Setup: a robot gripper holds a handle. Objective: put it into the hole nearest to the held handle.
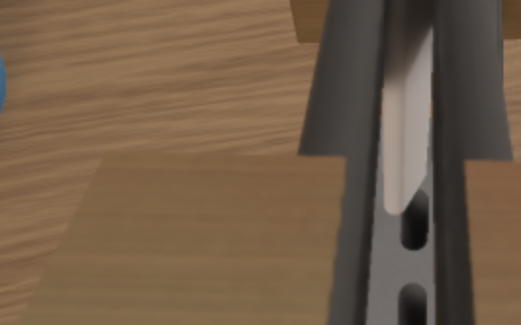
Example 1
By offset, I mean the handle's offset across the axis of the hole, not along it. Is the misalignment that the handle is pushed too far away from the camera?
Yes
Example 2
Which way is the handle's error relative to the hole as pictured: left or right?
Left
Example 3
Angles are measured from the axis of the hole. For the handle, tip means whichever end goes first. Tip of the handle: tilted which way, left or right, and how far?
5° to the left
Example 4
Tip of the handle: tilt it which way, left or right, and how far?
5° to the right
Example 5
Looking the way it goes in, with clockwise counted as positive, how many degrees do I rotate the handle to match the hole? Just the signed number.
-30
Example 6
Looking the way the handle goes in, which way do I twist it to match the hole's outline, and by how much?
Counterclockwise, 30°
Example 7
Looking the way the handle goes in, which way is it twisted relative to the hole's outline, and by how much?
Clockwise, 30°
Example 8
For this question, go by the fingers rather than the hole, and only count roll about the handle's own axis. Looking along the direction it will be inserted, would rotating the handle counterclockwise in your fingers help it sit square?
Yes
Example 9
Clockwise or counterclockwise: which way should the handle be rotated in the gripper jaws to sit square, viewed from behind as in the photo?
Counterclockwise
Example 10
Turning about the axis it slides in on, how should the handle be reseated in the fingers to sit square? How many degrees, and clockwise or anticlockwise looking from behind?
30 degrees anticlockwise
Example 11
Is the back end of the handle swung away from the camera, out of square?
No
